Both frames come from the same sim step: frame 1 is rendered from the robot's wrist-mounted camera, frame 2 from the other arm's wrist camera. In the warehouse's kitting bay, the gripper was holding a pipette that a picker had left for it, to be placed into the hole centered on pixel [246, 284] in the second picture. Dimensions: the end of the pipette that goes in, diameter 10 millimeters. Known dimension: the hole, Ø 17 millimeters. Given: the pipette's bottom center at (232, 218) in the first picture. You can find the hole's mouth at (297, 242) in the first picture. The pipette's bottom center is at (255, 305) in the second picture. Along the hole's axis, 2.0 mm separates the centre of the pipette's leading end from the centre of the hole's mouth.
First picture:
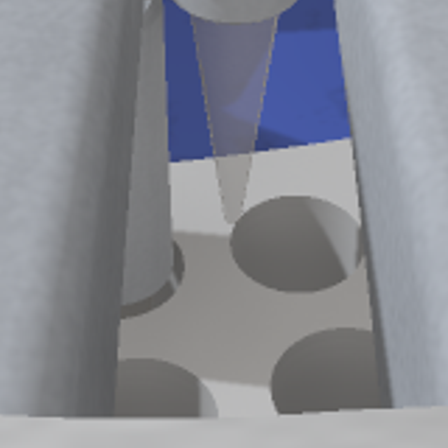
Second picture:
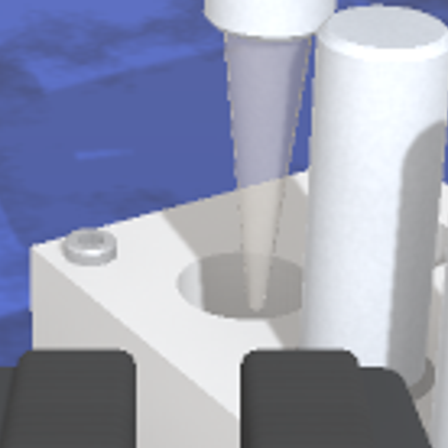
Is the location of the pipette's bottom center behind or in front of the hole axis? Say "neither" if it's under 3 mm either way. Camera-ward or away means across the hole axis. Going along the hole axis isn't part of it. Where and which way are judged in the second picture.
in front

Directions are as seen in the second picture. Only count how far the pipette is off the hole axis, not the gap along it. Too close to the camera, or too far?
Too close.

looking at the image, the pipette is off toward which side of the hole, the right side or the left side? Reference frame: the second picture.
the right side

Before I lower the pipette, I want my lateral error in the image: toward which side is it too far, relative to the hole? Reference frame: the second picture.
The right.

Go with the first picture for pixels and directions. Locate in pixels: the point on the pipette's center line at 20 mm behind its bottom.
(233, 102)

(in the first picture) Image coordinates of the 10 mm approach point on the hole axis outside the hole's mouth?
(301, 188)

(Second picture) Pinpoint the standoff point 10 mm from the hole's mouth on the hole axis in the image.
(248, 211)

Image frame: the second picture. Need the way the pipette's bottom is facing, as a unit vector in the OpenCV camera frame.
[-0.02, 0.89, 0.45]

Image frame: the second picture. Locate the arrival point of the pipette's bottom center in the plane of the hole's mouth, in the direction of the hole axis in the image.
(254, 320)

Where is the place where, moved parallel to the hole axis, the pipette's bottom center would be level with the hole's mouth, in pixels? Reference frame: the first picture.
(232, 228)
